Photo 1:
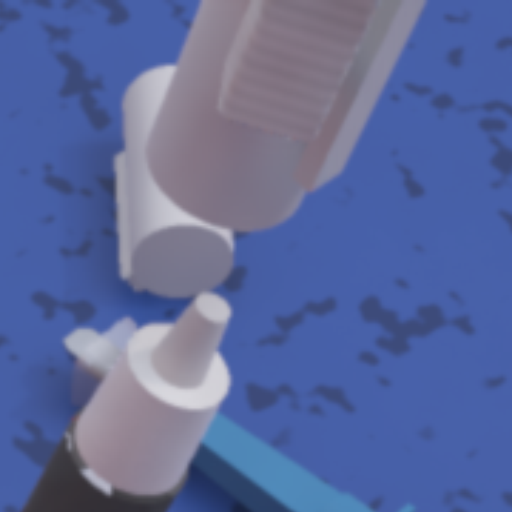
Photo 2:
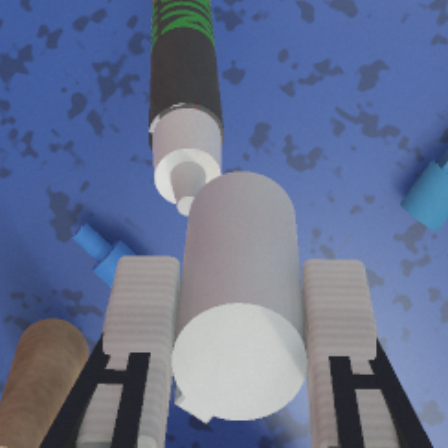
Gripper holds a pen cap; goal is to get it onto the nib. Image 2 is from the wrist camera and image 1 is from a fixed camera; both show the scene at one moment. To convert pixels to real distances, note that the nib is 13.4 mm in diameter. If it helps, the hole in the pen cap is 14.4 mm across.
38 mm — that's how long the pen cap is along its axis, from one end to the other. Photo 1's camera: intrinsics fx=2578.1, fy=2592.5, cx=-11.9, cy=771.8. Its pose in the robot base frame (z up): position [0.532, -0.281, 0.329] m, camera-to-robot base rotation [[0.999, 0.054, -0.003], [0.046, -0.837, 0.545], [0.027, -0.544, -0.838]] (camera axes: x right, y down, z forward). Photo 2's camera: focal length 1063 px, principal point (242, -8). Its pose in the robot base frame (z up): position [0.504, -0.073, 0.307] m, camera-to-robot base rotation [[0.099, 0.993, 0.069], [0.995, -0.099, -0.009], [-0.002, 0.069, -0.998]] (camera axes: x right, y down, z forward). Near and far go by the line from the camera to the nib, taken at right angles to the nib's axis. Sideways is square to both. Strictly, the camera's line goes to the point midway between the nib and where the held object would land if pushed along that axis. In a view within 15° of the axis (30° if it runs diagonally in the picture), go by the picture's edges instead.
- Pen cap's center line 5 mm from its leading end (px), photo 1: (239, 135)

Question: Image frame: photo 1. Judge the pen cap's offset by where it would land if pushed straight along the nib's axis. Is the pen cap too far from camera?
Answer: Yes

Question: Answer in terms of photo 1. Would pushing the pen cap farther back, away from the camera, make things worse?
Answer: Yes
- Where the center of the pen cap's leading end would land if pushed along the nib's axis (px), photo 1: (184, 241)
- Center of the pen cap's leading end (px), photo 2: (242, 219)
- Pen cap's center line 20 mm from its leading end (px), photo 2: (240, 285)
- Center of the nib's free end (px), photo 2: (189, 206)

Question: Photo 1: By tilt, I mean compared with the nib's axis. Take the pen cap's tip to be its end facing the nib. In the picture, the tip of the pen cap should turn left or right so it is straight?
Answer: left

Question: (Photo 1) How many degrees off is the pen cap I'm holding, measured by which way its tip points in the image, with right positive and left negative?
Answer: 4°
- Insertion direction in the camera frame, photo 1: [-0.33, 0.53, 0.78]
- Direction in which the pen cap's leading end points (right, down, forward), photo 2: [0.01, -0.28, 0.96]
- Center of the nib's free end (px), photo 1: (212, 307)

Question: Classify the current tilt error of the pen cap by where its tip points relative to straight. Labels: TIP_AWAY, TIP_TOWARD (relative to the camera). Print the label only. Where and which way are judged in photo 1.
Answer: TIP_AWAY

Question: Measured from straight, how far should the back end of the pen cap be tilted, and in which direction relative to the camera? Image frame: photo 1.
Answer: 6°, away from the camera
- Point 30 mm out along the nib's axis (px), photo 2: (193, 317)
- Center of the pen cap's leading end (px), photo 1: (224, 169)
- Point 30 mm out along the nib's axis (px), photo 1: (334, 100)
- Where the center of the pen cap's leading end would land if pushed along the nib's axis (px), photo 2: (237, 184)

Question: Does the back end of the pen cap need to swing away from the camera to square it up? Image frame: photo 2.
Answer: Yes

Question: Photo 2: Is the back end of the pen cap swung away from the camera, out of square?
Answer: No
